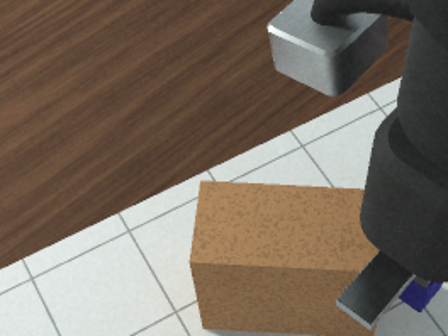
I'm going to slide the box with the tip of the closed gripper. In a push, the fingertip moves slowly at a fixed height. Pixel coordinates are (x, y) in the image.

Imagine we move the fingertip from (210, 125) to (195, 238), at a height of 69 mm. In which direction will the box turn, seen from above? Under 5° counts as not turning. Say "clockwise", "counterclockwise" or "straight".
counterclockwise

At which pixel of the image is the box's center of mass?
(291, 263)

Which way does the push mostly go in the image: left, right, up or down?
down
